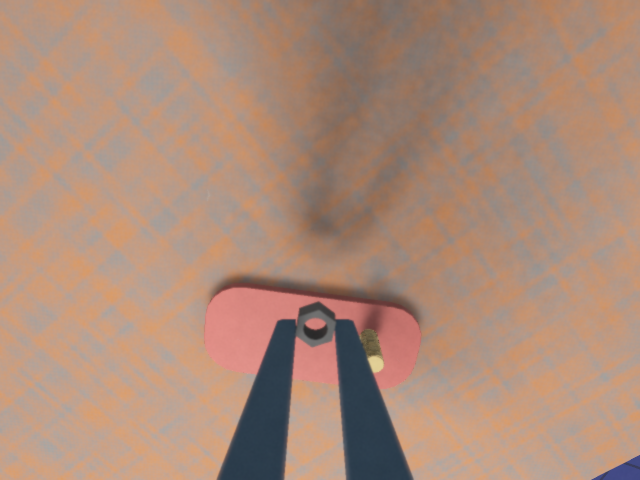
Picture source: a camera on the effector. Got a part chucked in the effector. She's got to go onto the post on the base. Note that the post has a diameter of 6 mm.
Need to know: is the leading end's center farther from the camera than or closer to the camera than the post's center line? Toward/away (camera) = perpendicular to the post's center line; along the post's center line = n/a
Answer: Closer
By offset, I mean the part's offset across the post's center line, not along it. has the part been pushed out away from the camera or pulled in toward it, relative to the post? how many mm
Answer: pulled in toward the camera, 18.5 mm
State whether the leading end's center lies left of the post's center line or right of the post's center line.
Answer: Left
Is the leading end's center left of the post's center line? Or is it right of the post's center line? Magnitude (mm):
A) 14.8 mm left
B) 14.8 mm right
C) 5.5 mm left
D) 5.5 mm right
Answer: A
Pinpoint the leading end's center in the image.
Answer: (315, 319)
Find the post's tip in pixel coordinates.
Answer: (374, 364)
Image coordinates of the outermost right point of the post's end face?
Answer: (384, 363)
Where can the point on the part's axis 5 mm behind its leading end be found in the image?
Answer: (315, 328)
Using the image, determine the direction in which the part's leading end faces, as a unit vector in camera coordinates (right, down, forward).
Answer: [0.00, -0.31, 0.95]
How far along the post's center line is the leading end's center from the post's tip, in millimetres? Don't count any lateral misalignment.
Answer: 3.4 mm
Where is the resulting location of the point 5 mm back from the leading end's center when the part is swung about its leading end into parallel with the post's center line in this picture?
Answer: (315, 328)
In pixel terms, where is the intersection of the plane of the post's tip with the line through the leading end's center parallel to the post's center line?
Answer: (315, 312)
